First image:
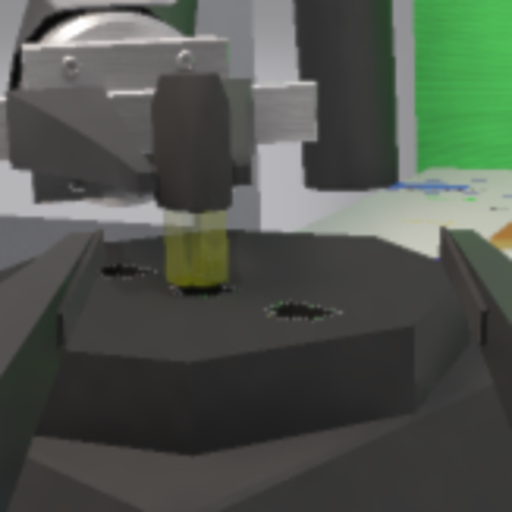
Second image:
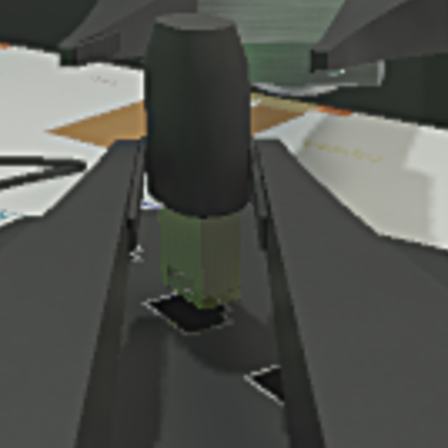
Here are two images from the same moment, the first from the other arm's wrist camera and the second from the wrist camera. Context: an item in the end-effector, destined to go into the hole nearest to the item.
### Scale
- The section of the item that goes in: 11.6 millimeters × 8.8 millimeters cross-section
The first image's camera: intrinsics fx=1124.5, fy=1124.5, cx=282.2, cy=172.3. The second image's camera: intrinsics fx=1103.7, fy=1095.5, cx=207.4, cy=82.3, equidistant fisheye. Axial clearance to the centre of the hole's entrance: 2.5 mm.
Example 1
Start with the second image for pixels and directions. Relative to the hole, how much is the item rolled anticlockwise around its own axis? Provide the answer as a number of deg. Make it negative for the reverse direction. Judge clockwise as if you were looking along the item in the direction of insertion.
0
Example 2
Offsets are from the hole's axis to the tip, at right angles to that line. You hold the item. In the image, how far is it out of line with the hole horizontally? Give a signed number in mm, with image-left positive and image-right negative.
-2.0 mm
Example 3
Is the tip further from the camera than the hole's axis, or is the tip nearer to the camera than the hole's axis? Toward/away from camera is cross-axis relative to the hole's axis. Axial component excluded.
further
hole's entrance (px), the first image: (205, 289)
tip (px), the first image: (196, 280)
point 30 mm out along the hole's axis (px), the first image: (198, 142)
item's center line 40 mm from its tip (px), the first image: (189, 80)
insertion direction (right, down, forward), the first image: [0.04, 0.99, 0.15]
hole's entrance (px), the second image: (187, 312)
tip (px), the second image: (200, 291)
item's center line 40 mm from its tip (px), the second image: (194, 30)
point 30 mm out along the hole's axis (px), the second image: (184, 120)
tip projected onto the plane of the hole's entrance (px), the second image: (200, 306)
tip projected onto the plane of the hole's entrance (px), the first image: (197, 292)
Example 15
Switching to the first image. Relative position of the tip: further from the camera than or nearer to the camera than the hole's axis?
nearer
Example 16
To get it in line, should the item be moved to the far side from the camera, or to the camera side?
To the far side from the camera, 2.4 mm.
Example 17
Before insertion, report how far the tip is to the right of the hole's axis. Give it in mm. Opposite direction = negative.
-1.6
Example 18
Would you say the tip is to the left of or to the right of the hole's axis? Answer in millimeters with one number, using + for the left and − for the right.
1.6
